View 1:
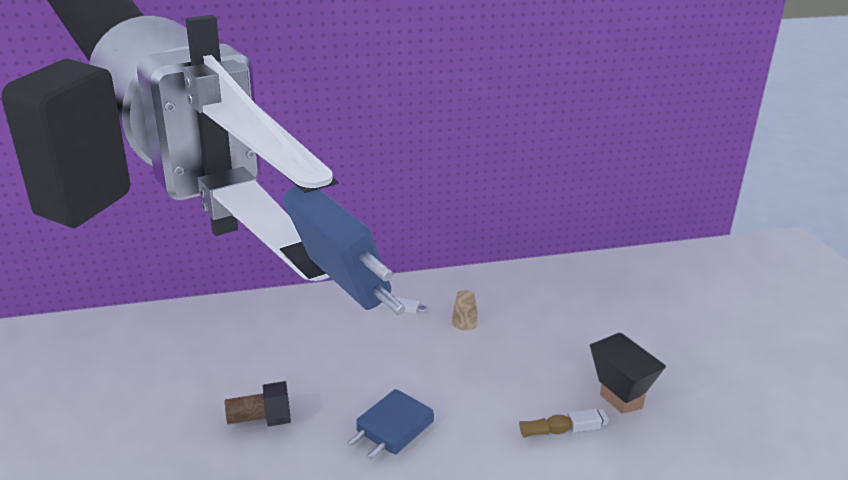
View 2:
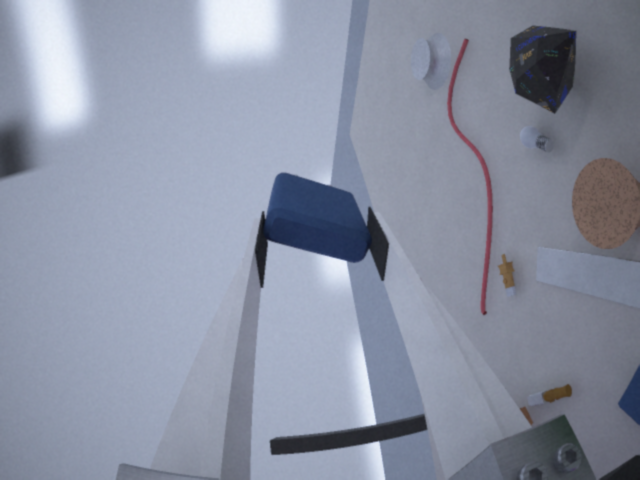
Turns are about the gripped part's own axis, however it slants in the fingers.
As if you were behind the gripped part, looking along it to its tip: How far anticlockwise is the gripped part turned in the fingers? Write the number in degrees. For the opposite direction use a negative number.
-20
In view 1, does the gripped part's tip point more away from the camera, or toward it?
Toward
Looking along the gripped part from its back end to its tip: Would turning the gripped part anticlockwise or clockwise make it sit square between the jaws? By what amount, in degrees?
20° anticlockwise
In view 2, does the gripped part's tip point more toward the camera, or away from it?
Away
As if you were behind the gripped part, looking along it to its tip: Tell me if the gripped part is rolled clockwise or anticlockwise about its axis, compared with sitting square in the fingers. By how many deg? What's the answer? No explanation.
20° clockwise
